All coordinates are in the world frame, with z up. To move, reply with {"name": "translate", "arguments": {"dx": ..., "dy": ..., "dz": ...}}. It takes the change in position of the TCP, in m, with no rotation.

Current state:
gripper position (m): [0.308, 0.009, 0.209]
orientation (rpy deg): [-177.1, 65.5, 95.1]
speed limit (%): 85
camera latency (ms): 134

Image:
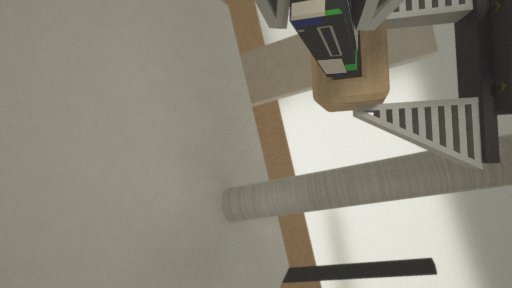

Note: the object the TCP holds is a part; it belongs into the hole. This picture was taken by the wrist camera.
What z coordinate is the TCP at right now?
0.209 m

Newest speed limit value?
85%
